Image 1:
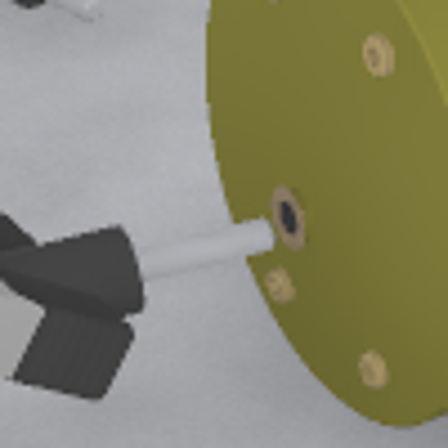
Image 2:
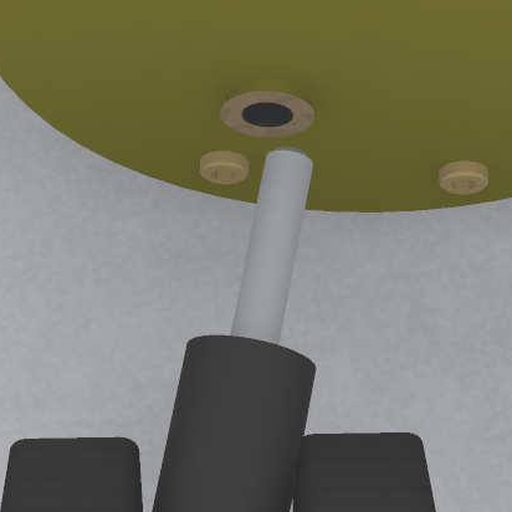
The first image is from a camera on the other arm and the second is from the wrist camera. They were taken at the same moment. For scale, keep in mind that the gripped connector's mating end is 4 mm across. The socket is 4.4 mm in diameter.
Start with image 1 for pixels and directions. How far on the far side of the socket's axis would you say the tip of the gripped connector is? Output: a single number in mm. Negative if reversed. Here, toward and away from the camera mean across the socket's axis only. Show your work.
Image 1: leading end at [271, 233], socket at [288, 218]
Image 2: leading end at [290, 154], socket at [267, 114]
Let g be the gap along the axis, d the offset away from image 1's camera, and s the offset downward in image 1
s ≈ 1.1 mm
In image 1 it looks 2.5 mm out along the axis: 0.9 g + 0.43 d = 2.5
In image 2 it looks 2.1 mm across the axis (right is positive): -0.83 d + 0.55 s = 2.1
Solving: g = 3.6 mm, d = -1.8 mm
So: -1.8
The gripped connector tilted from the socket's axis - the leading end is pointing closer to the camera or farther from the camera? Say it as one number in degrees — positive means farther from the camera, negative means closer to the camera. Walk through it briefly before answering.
Leading end at [271, 233]
20 mm back along its center line: [113, 273]
If it were straight, that would be at [121, 277]
The difference has a component of 8.8 px farther from the camera
At about 3.02 px/mm, that's 8.8 / 3.02 = 2.9 mm
Its rear end leans asin(2.9 / 20) = 8° that way, so its leading end points closer to the camera
So: -8
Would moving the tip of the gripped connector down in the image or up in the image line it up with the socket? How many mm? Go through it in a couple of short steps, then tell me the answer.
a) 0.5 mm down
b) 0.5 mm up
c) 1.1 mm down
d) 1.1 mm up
Leading end at [271, 233], socket at [288, 218]
Gap along the axis ≈ 3.6 mm
Pushed straight in, it lands at [297, 225]
Its miss has a component of 9.0 px down in the image
Scale that way ≈ 8.29 px/mm
Offset = 9.0 / 8.29 = 1.1 mm
So: d
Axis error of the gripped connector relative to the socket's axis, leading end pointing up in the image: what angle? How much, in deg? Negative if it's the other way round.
-2
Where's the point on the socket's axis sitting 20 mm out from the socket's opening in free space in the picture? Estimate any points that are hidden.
[141, 262]
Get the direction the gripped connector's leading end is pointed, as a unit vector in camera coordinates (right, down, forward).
[0.91, -0.28, 0.31]
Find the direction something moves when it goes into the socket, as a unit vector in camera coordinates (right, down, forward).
[0.84, -0.32, 0.44]
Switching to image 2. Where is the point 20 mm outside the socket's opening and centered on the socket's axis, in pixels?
[258, 337]
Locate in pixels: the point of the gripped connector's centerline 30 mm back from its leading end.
[222, 501]
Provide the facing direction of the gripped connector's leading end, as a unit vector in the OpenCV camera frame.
[0.19, -0.95, 0.24]
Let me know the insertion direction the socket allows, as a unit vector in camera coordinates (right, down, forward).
[0.04, -0.96, 0.29]
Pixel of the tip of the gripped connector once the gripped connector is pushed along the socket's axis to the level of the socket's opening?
[292, 115]
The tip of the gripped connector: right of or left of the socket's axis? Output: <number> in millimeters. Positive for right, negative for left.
2.1
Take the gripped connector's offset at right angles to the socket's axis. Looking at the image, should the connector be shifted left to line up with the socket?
Yes
